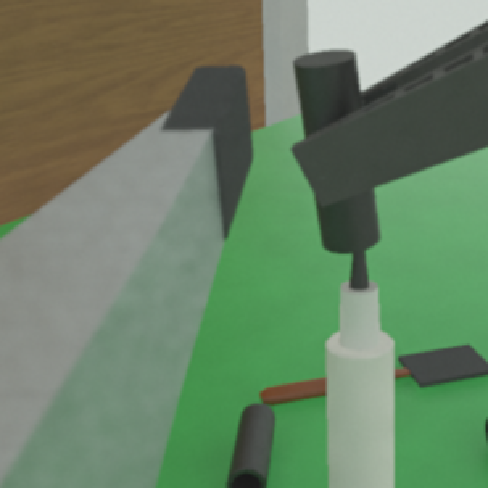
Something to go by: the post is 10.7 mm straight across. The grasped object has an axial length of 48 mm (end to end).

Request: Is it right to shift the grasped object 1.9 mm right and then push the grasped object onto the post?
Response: Not yet. Tilt the grasped object's top 7° right and 6° farther from the camera, pivoting on its lower end. Then make that move, and guide it straight on.
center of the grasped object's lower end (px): (351, 240)
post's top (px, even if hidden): (359, 249)
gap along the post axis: 2.2 mm
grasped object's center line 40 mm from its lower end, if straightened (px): (349, 86)
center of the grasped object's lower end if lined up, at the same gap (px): (358, 241)
